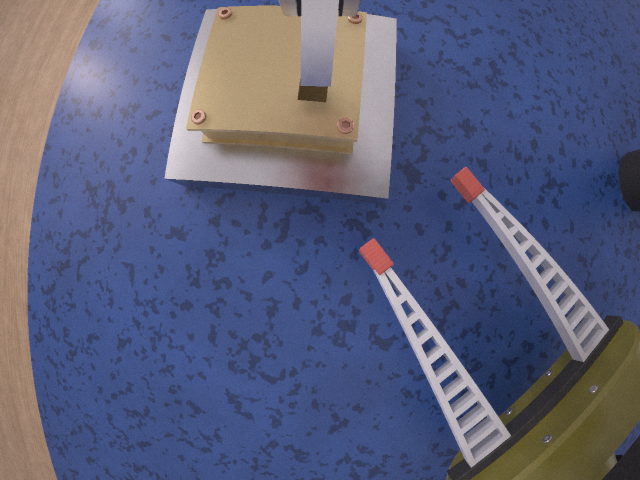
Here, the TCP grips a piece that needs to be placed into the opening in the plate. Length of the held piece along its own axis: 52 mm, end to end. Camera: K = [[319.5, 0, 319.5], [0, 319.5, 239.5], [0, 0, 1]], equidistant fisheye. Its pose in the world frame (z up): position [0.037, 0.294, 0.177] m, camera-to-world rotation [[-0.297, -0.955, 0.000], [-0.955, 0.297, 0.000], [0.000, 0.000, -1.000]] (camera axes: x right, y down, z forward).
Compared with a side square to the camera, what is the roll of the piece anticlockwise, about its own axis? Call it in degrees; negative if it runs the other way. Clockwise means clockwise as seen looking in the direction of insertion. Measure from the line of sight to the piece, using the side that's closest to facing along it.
2
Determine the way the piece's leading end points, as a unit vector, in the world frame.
[-0.40, 0.18, -0.90]
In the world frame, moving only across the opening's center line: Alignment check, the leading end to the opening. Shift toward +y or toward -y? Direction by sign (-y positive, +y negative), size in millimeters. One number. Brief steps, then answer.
Move to the right ≈ -1.1 mm, along [-0.26, -0.96, 0.00]
Move further from the camera ≈ 0.8 mm, along [0.96, -0.26, 0.00]
y: -1.1 × -0.96 + 0.8 × -0.26 = 0.8 mm
So: -0.8
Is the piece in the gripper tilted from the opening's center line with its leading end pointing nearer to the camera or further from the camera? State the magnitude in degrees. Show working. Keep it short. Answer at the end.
Leading end at [315, 77]
30 mm back along its center line: [319, 10]
If it were straight, that would be at [314, 34]
The difference has a component of 29.0 px further from the camera
At about 2.21 px/mm, that's 29.0 / 2.21 = 13.1 mm
Its back end leans asin(13.1 / 30) = 26° that way, so its leading end points nearer to the camera
So: 26 degrees nearer
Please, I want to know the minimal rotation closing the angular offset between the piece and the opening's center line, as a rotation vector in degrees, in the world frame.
[-11, -24, 0]
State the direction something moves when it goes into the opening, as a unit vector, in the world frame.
[0.00, 0.00, -1.00]
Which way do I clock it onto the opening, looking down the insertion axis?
Clockwise
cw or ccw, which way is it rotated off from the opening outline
ccw
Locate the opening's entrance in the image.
[313, 88]
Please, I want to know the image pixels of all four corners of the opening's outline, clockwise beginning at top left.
[300, 75], [328, 77], [326, 102], [297, 100]
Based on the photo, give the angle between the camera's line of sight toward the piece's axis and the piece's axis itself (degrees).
55
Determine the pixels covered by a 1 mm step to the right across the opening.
2.3
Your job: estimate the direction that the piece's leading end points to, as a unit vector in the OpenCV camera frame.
[-0.05, 0.44, 0.90]
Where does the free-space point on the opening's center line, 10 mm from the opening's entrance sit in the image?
[312, 77]
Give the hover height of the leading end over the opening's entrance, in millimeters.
11.3
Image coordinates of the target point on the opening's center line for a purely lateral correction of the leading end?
[312, 76]
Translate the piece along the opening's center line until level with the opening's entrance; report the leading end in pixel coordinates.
[315, 90]
